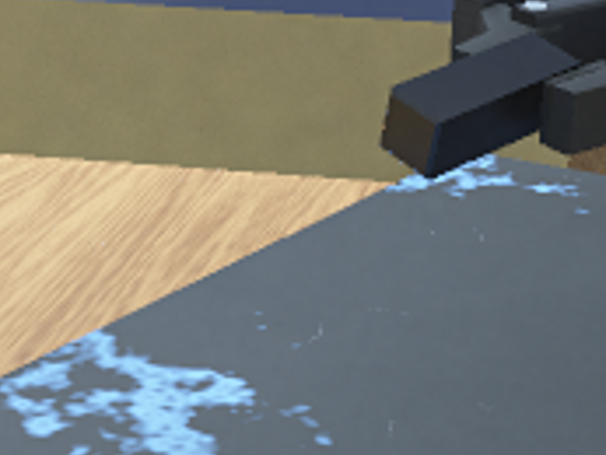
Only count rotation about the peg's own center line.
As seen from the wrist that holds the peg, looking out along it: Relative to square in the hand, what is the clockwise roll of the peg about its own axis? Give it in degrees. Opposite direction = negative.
-12
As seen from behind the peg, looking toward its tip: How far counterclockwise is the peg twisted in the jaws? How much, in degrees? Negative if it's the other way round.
12
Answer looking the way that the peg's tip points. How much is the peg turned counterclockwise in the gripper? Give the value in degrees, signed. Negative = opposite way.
12
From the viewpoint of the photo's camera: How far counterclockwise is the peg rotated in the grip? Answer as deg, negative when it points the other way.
-12
